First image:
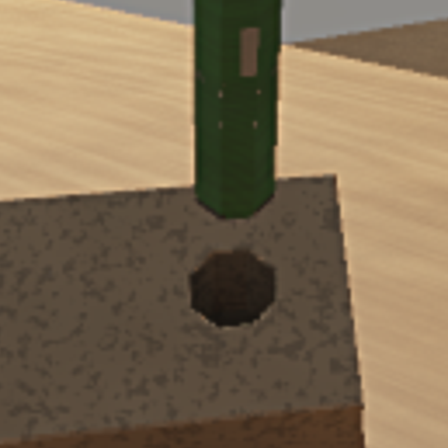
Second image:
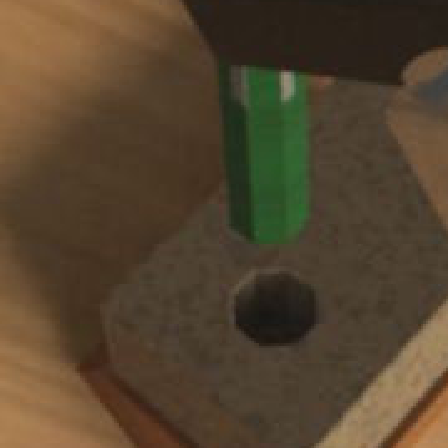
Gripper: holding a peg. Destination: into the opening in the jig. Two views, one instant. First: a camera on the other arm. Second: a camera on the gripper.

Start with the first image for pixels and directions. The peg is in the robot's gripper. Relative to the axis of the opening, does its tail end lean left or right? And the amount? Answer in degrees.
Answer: 0°
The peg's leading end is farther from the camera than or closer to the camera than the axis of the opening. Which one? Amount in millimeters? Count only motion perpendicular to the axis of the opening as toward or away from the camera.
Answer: 0 mm
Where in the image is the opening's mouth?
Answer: (232, 287)
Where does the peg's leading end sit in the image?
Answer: (234, 189)
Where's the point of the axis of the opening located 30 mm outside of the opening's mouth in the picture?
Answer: (234, 174)
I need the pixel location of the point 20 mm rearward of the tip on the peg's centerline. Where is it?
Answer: (235, 105)
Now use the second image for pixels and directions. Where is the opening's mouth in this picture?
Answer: (274, 307)
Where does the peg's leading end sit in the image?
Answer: (268, 213)
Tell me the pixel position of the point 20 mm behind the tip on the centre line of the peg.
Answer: (264, 132)
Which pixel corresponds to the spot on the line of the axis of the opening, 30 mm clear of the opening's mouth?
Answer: (267, 200)
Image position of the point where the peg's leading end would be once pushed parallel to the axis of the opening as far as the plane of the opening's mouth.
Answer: (273, 306)
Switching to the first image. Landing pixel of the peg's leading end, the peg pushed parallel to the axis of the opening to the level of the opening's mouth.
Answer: (232, 287)
